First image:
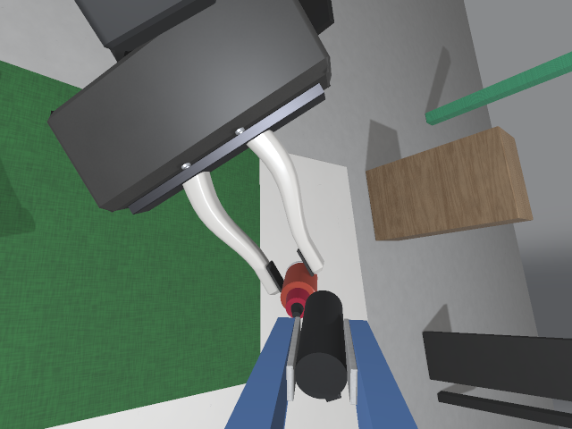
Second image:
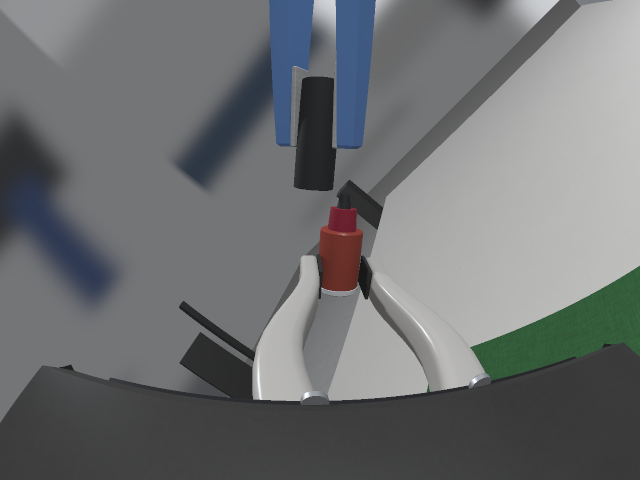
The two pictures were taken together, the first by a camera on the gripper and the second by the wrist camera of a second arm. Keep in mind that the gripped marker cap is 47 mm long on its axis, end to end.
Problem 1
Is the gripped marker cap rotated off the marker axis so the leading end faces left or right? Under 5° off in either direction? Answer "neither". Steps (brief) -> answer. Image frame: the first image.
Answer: Leading end at (323, 307)
30 mm back along its center line: (321, 345)
If it were straight, that would be at (324, 348)
The difference has a component of 2.4 px left
At about 2.71 px/mm, that's 2.4 / 2.71 = 0.9 mm
Its back end leans asin(0.9 / 30) = 2° that way, so its leading end points right
=> neither
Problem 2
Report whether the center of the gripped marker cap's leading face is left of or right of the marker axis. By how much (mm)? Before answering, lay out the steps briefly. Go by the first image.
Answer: Leading end at (323, 307), marker at (296, 315)
Gap along the axis ≈ 1.4 mm
Pushed straight on, it lands at (323, 305)
Its miss has a component of 26.6 px right
Scale that way ≈ 2.15 px/mm
Offset = 26.6 / 2.15 = 12.4 mm
=> Right, 12.4 mm
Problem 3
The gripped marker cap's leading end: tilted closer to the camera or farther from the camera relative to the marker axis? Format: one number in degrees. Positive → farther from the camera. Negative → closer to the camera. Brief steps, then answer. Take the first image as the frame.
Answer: If it were straight, the gripped marker cap would be seen about 30° from end-on
It's seen about 27° from end-on
Its back end leans 30 - 27 = 3° closer to the camera, so its leading end points farther from the camera
=> 3
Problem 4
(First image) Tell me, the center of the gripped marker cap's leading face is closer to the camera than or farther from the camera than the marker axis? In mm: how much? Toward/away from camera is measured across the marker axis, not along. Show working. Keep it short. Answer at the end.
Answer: The first image: leading end at (323, 307), marker at (296, 315)
The second image: leading end at (313, 188), marker at (345, 193)
Let g be the gap along the axis, d the offset away from the first image's camera, and s the offset to the right in the first image
s ≈ 12.4 mm
In the first image it looks -5.3 mm out along the axis: 0.52 g + 0.85 d - 0.06 s = -5.3
In the second image it looks 1.4 mm out along the axis: 1.0 g + 0.07 d + 0.03 s = 1.4
Solving: g = 1.5 mm, d = -6.3 mm
=> Closer, 6.3 mm
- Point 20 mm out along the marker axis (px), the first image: (292, 341)
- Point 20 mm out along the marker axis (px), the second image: (348, 147)
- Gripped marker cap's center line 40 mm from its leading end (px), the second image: (320, 96)
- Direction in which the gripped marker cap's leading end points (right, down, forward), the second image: [-0.08, 0.96, 0.27]
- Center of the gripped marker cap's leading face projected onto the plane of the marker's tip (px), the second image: (313, 191)
